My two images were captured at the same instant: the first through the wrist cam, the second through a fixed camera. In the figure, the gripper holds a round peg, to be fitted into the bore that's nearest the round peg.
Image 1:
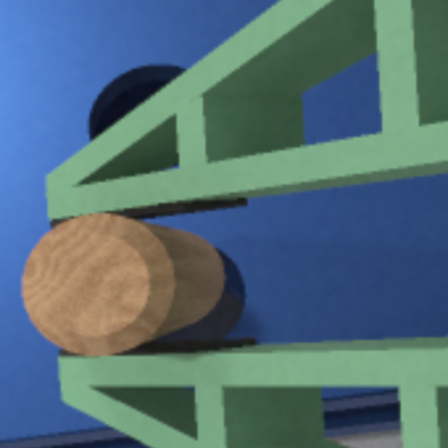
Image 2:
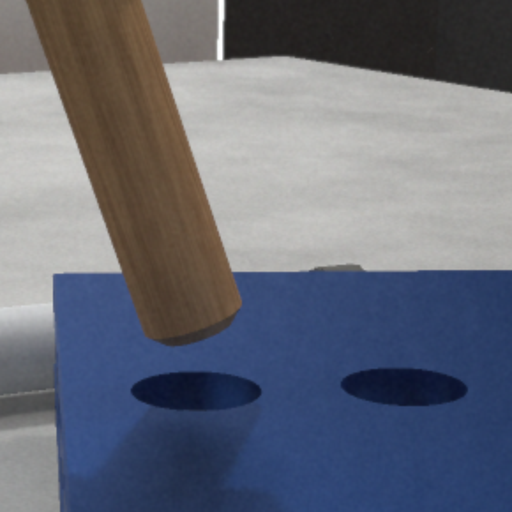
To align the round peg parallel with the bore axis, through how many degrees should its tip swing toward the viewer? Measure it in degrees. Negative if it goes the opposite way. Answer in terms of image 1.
18.3

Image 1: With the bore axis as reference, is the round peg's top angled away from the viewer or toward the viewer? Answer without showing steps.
Toward
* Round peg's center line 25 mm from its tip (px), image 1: (151, 280)
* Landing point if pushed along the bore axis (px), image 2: (197, 390)
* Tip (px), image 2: (197, 331)
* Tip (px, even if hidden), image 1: (171, 278)
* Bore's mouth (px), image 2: (196, 390)
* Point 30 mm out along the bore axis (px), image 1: (149, 217)
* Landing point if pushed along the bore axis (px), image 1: (177, 296)
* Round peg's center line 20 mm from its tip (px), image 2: (143, 174)
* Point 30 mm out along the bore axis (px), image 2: (199, 143)
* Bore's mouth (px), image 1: (177, 297)
